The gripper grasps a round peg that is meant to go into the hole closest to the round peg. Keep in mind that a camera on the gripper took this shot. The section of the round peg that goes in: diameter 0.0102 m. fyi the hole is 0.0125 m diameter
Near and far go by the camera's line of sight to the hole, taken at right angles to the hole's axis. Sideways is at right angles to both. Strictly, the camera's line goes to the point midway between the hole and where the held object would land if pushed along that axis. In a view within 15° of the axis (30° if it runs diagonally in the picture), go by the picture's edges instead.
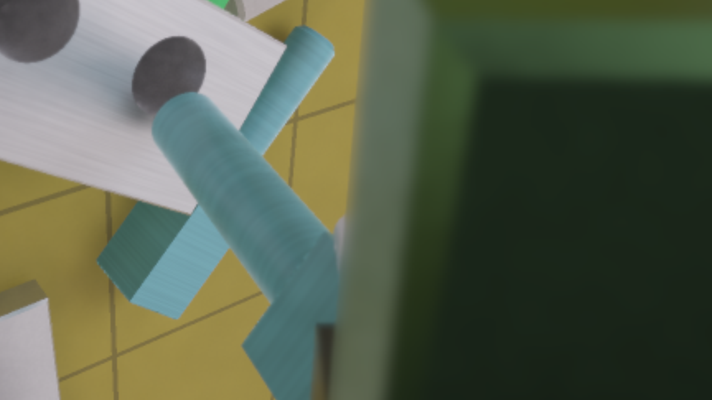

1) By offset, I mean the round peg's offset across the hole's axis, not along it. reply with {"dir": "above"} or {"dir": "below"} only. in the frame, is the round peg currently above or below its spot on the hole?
{"dir": "below"}
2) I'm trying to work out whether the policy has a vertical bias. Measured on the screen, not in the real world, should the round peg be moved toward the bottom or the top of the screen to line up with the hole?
Top
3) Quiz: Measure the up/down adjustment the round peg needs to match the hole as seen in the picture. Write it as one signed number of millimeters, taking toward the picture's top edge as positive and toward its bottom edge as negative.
+3.9 mm
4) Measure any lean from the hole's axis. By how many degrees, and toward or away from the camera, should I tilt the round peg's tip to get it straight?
4.5 degrees, toward the camera.
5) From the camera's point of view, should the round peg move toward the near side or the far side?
Toward the near side.
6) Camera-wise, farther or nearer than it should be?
Farther
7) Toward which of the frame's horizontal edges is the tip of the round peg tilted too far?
Toward the top edge
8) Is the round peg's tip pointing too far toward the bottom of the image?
No
